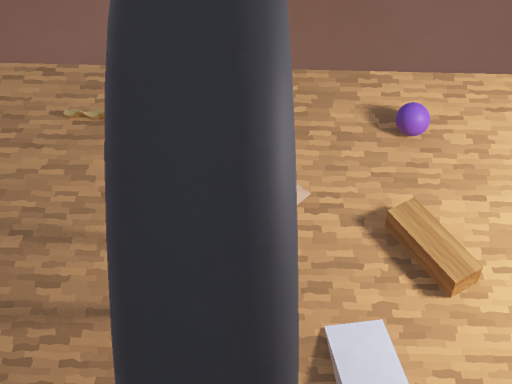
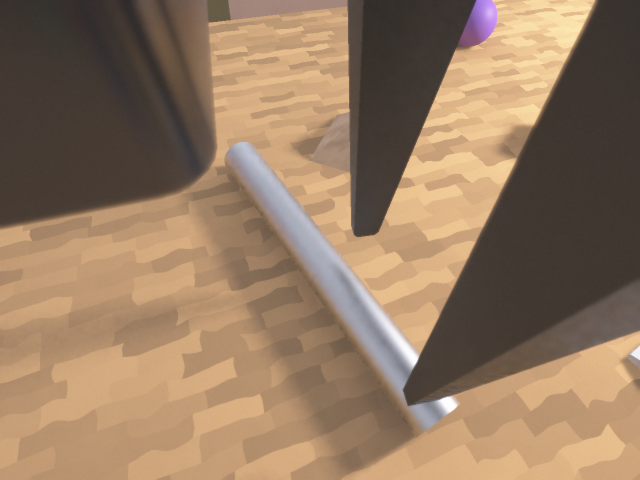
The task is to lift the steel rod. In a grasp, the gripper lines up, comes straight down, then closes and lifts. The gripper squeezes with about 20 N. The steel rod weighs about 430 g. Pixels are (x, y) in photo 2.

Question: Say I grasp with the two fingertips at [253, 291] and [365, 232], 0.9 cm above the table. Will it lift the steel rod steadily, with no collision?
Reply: Yes.
